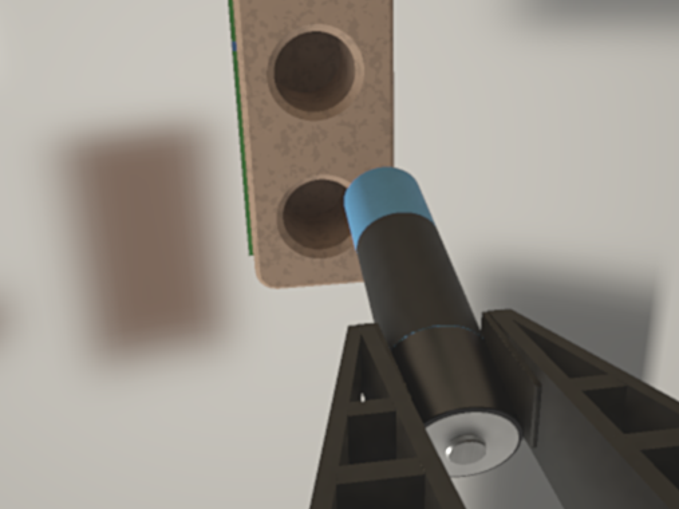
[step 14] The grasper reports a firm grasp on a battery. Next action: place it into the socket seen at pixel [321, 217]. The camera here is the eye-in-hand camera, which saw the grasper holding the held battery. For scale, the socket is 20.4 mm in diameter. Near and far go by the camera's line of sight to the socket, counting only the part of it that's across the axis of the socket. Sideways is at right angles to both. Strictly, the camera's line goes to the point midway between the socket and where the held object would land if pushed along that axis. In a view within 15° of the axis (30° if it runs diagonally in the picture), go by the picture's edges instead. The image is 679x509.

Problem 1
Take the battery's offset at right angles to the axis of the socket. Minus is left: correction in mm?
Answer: -15.9 mm

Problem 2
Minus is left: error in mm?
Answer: 15.9 mm

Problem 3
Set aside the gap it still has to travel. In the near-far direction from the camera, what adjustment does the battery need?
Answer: Move it farther from the camera.

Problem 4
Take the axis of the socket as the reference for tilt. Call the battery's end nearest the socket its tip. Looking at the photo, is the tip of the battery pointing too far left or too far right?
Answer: It's pointing too far right.

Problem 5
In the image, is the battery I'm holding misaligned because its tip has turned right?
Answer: Yes

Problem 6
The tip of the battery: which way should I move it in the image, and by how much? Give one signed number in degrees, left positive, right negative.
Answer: 6°

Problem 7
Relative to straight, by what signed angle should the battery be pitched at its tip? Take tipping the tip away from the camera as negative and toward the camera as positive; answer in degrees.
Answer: -13°

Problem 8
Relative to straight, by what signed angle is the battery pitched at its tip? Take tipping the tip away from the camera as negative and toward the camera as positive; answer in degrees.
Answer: +13°
